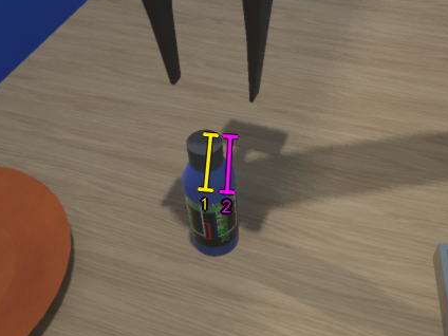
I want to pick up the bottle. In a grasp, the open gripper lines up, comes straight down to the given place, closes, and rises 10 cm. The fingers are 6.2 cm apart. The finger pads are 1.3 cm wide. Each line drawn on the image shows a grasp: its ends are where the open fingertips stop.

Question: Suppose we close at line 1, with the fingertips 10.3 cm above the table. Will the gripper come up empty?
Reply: No.
